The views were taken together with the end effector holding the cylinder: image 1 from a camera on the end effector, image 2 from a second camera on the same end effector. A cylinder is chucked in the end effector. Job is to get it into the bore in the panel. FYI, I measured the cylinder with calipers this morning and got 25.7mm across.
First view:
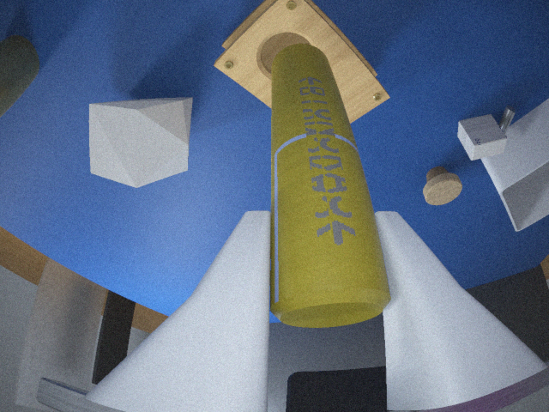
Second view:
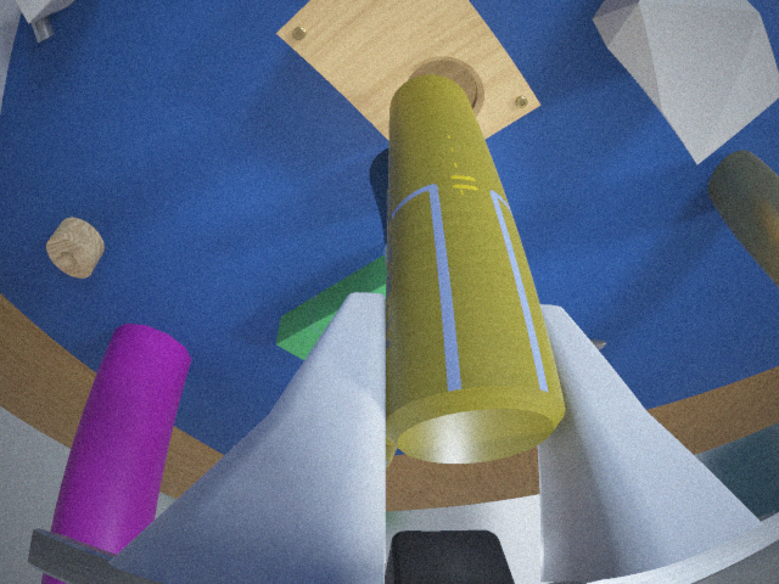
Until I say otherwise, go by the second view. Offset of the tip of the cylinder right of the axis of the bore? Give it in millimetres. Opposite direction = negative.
-5.1
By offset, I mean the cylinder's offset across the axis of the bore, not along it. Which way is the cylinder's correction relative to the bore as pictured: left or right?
Right
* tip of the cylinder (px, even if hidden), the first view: (300, 67)
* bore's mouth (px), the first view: (287, 58)
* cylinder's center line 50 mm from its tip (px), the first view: (312, 139)
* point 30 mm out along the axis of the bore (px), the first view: (290, 89)
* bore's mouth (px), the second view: (441, 96)
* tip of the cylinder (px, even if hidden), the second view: (429, 109)
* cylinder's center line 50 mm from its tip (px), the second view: (445, 200)
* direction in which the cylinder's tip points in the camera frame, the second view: [0.02, -0.76, 0.66]
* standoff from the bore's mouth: 11.8 mm
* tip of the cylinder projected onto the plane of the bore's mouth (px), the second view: (426, 96)
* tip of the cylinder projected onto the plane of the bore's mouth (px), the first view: (298, 57)
